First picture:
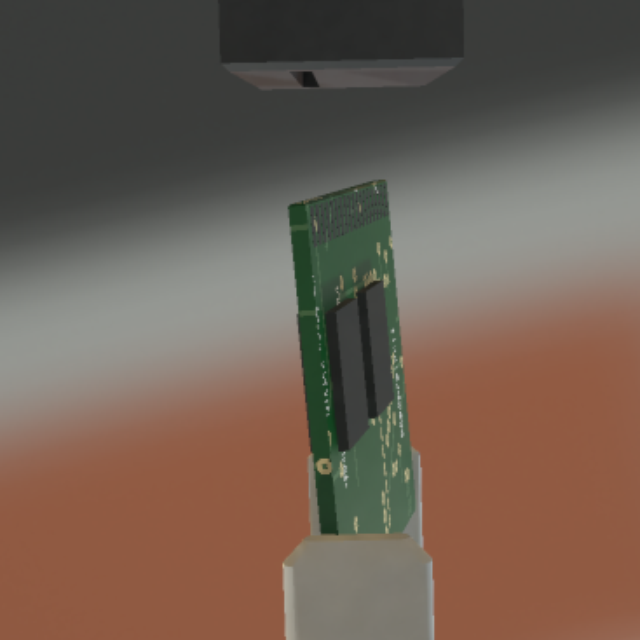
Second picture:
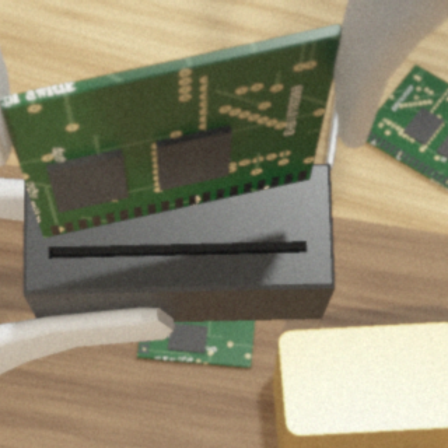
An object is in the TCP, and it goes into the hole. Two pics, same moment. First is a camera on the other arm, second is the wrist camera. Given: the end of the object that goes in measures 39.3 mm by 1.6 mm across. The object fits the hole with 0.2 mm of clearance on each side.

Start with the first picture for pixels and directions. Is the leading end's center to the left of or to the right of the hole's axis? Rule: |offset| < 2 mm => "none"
right

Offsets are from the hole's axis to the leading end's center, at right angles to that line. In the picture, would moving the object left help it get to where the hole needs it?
Yes

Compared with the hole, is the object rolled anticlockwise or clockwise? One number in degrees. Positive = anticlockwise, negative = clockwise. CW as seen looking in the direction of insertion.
+12

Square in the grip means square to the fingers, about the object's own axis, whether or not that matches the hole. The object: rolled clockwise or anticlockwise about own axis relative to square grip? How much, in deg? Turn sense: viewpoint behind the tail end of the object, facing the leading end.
10° anticlockwise

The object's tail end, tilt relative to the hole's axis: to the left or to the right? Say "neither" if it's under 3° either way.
right

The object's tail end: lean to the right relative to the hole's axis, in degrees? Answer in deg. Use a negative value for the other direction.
+4
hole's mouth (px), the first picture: (306, 80)
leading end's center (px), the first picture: (343, 190)
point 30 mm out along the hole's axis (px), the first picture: (314, 381)
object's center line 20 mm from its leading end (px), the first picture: (362, 387)
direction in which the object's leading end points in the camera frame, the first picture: [-0.09, -0.99, -0.13]
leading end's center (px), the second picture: (175, 204)
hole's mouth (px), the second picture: (177, 249)
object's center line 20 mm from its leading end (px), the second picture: (173, 140)
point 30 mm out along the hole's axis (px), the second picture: (173, 178)
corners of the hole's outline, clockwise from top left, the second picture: (48, 246), (306, 240), (307, 252), (47, 258)
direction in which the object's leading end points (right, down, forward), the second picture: [0.03, 0.23, 0.97]
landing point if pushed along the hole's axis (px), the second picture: (177, 228)
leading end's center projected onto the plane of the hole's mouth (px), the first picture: (340, 79)

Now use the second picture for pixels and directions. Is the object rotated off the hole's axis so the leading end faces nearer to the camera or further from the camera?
nearer

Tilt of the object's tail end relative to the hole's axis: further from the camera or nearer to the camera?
further
